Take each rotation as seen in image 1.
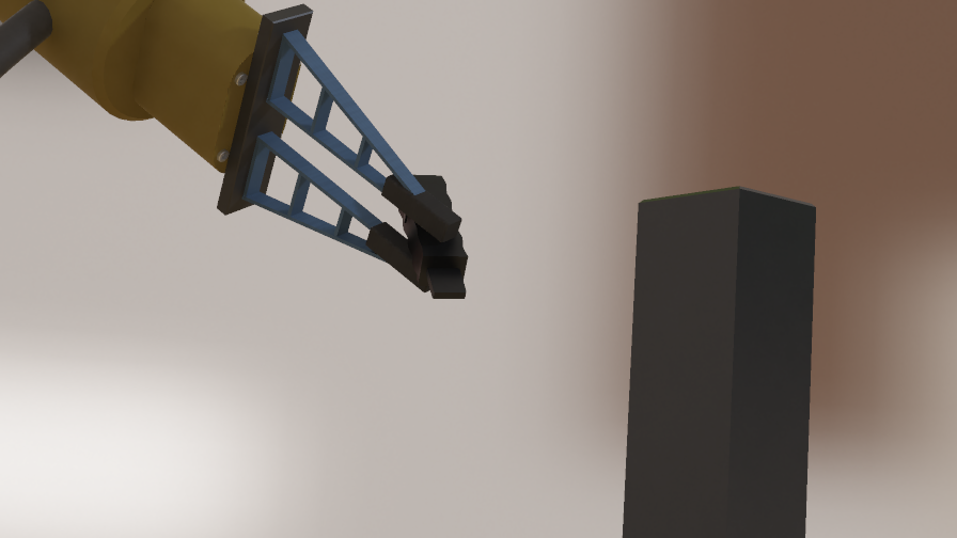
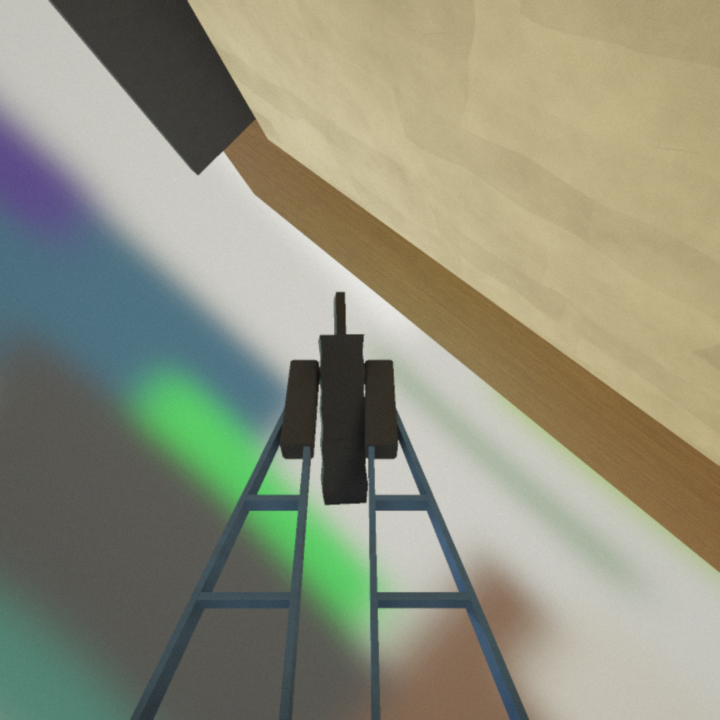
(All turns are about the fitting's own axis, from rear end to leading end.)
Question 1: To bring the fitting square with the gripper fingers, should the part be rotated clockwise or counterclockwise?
Clockwise
